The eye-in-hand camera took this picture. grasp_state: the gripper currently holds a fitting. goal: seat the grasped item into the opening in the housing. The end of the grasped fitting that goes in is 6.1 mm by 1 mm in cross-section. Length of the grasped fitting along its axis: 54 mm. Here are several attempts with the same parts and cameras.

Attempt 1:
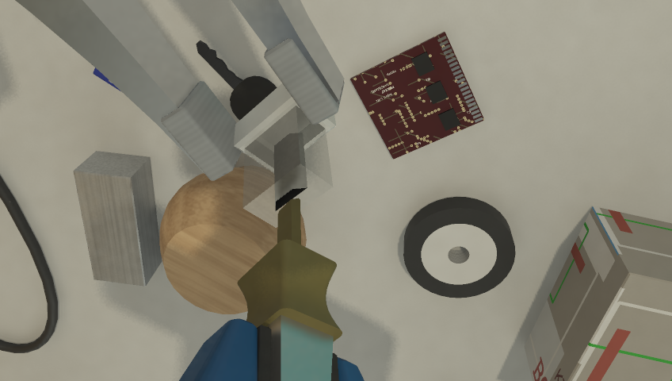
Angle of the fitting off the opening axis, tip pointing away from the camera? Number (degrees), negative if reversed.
3
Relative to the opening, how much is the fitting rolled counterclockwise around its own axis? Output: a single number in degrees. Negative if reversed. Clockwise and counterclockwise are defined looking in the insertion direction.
8
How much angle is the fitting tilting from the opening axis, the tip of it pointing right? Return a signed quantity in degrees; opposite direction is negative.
2
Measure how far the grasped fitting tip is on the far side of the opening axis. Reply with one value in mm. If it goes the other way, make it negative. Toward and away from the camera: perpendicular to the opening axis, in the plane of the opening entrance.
0
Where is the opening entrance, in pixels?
x=287, y=197

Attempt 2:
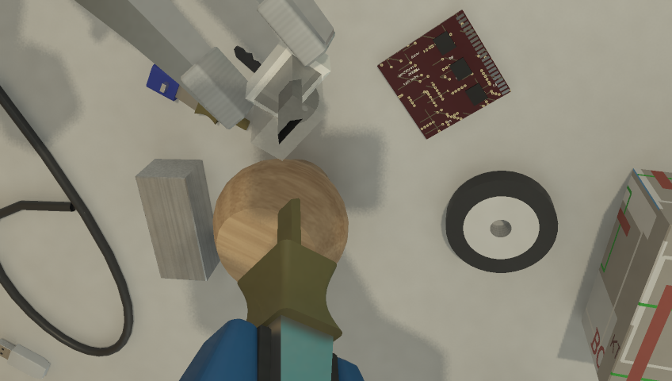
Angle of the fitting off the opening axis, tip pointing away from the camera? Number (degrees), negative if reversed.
0
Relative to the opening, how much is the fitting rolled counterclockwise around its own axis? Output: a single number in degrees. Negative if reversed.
0
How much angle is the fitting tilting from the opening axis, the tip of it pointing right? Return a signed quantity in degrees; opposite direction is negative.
0
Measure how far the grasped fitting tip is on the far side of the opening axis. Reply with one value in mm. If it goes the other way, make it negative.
0
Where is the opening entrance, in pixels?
x=287, y=129

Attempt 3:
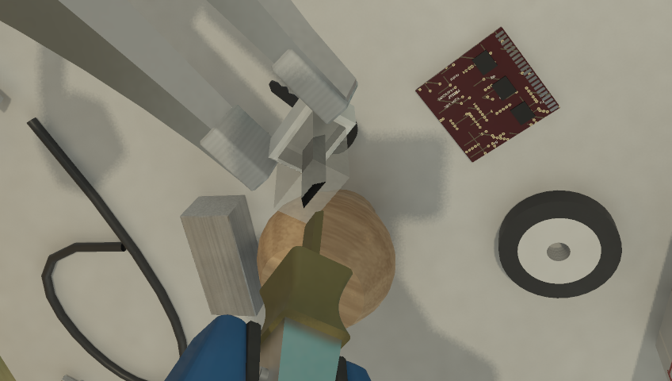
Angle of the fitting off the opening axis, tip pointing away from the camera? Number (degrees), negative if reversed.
3
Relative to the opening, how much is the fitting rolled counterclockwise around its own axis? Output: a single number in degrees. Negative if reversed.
3
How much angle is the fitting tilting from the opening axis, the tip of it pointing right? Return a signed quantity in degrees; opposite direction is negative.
5
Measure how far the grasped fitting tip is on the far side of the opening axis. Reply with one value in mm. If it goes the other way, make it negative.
-1
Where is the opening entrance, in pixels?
x=310, y=193

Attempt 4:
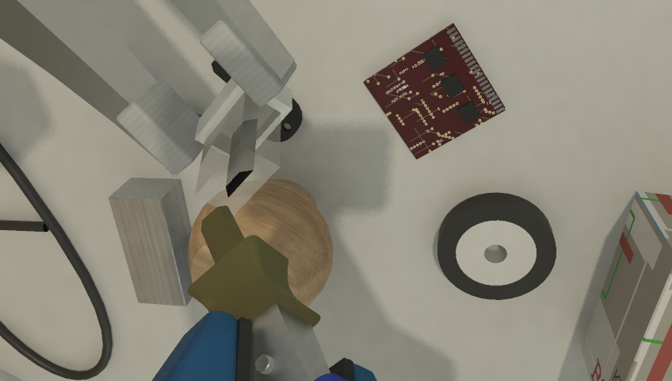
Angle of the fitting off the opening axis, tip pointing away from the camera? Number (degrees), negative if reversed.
7
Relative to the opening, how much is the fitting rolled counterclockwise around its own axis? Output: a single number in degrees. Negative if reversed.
-18
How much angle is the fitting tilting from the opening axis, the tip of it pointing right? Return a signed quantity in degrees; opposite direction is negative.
-21
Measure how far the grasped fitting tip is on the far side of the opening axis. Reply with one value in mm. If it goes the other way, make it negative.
3
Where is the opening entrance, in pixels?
x=236, y=181

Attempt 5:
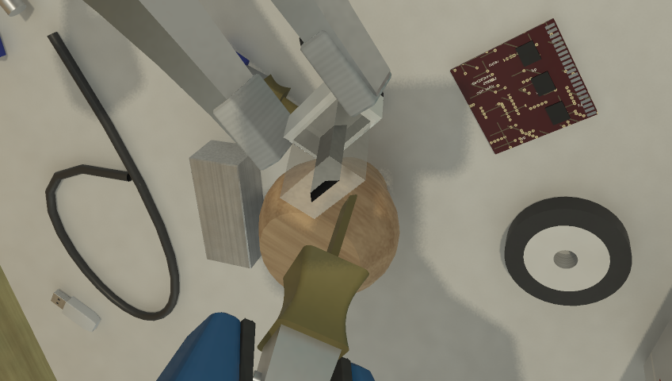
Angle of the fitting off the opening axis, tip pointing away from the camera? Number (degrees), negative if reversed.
-5
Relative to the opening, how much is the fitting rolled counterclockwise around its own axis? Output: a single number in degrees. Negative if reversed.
18
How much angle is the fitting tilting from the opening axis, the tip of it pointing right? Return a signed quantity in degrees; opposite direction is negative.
9
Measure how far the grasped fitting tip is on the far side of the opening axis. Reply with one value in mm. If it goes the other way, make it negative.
-2
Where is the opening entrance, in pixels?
x=321, y=189

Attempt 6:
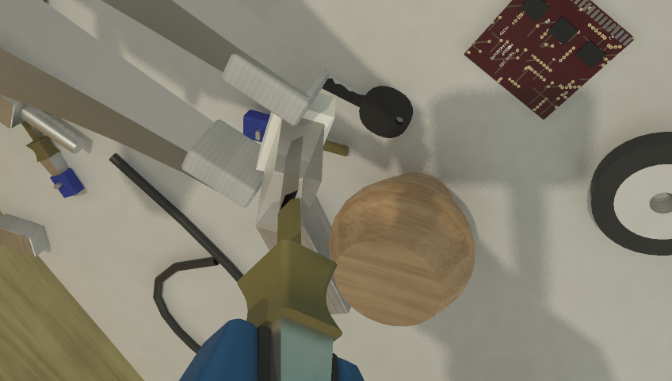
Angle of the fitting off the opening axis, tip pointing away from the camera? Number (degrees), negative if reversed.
1
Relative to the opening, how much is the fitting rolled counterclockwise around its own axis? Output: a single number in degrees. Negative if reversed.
-21
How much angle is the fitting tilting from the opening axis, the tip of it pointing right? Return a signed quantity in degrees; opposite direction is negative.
-4
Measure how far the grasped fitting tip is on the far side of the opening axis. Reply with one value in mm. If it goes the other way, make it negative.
0
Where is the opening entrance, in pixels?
x=286, y=204

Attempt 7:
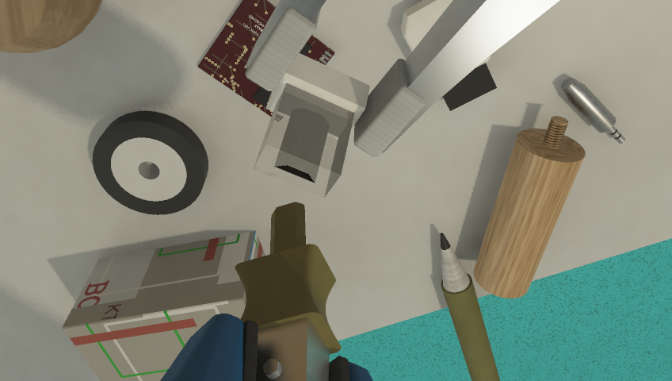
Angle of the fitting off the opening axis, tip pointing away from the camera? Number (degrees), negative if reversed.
12
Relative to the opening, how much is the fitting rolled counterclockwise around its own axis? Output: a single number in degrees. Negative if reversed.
43
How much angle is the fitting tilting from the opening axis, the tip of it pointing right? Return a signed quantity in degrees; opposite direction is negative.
-11
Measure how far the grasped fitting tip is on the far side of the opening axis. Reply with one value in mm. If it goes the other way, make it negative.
0
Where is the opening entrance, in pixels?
x=296, y=172

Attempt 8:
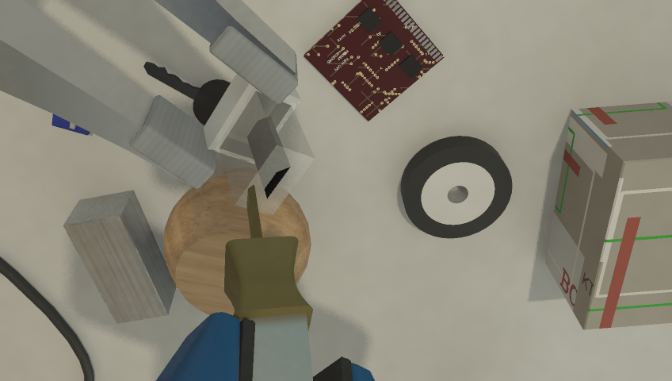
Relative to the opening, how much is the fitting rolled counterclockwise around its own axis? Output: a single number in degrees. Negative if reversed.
27
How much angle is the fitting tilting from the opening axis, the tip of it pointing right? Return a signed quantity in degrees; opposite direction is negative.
6
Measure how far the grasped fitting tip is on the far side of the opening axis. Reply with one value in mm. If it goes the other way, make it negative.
-2
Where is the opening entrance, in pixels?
x=274, y=181
